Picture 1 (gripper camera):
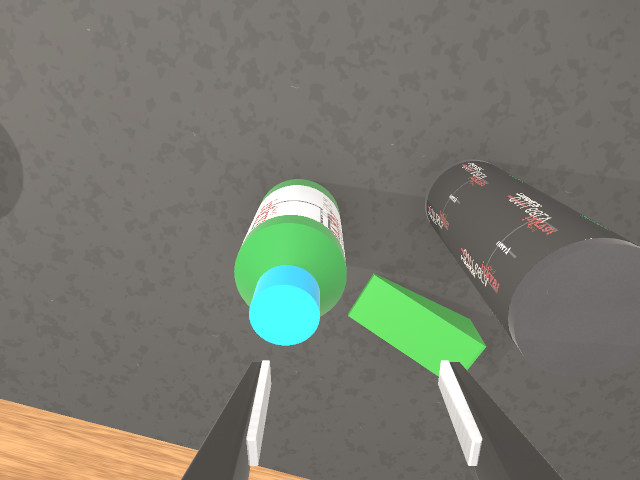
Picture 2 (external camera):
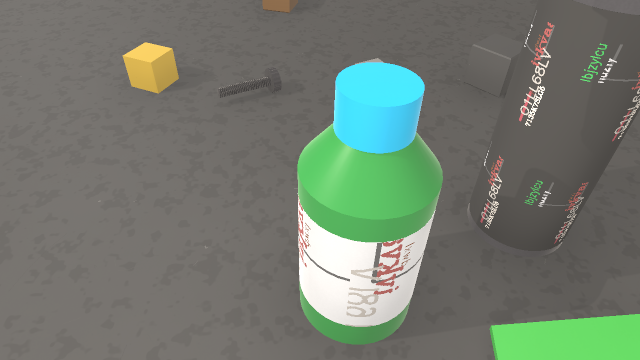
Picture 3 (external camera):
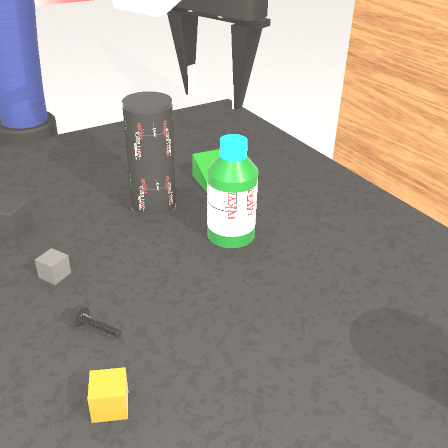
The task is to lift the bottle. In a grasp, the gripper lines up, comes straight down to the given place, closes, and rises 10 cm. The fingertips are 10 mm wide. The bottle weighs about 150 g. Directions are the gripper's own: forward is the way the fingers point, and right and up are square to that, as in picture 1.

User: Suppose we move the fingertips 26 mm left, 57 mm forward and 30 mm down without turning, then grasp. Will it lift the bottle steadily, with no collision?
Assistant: No.

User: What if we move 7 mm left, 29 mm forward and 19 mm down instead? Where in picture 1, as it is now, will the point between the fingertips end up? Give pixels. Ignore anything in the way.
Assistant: (331, 361)

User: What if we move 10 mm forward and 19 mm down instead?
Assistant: (351, 395)

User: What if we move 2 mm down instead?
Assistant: (354, 375)

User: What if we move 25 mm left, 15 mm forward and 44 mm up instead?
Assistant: (274, 223)
